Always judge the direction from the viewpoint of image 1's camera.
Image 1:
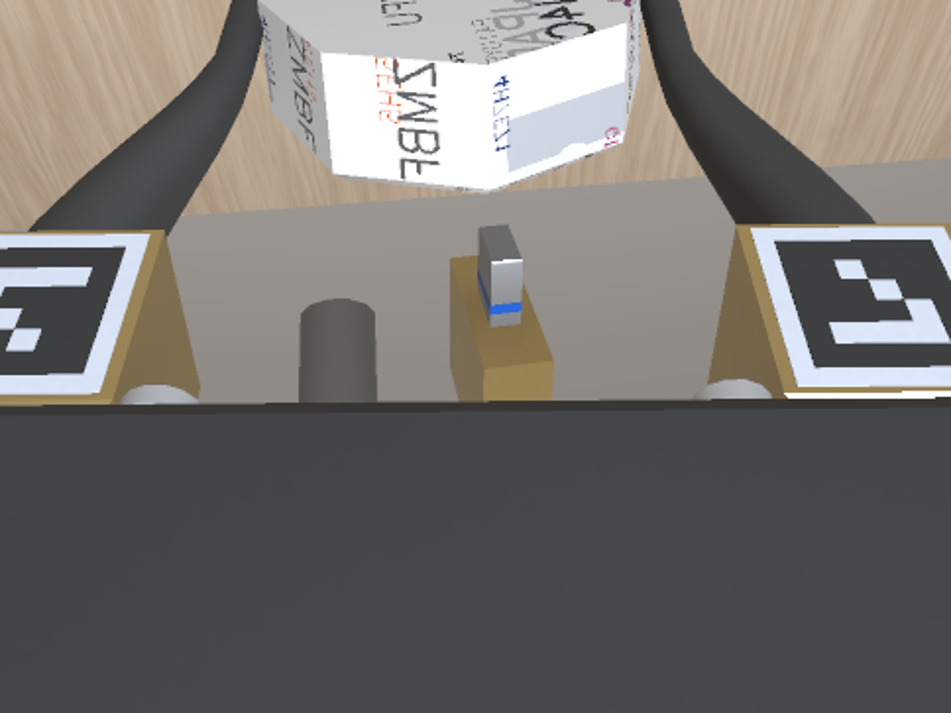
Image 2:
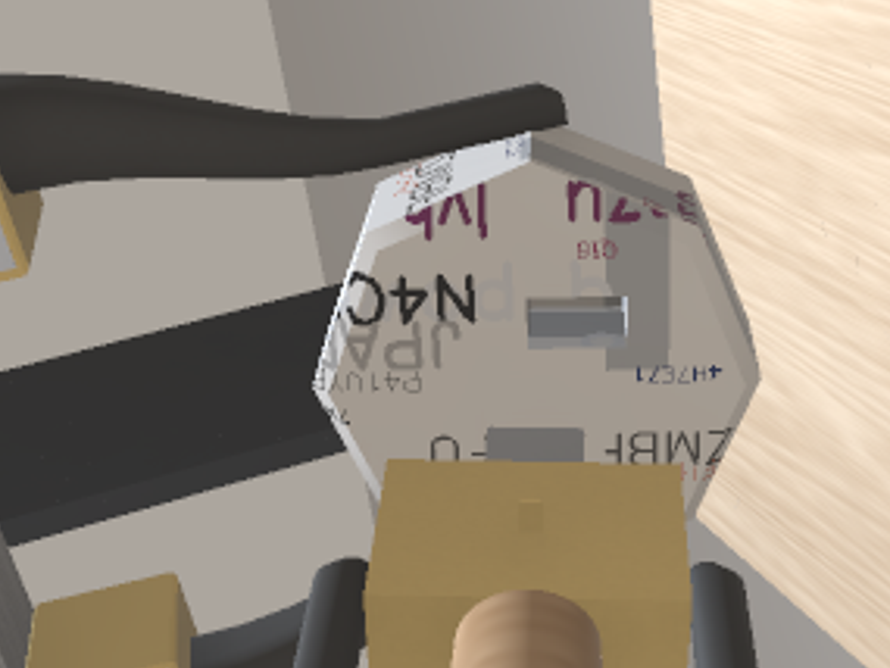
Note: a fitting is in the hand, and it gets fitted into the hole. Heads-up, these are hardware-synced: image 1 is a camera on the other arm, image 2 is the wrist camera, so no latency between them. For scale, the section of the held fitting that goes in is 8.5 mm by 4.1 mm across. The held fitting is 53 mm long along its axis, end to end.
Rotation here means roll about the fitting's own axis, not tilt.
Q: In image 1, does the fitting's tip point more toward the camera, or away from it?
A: toward

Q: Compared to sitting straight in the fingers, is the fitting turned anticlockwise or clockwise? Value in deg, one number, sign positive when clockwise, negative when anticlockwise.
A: 0.0
